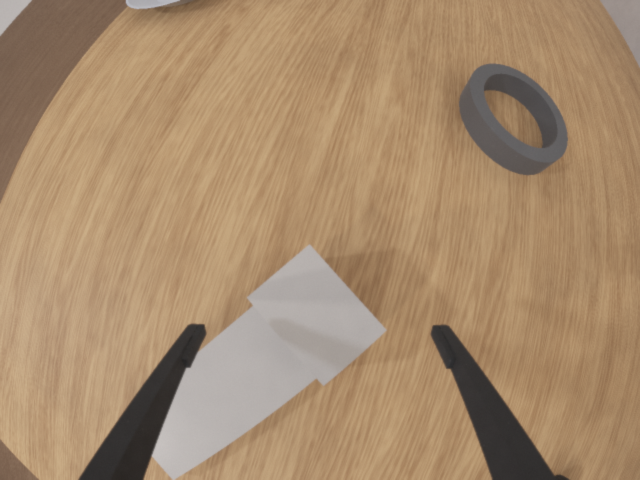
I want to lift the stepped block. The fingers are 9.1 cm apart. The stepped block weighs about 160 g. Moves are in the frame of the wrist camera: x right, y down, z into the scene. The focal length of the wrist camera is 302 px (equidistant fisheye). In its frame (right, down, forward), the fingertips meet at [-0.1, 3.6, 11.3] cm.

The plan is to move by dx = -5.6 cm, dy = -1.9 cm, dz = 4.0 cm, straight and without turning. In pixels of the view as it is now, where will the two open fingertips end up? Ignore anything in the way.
[143, 269] and [298, 274]

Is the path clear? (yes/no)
no
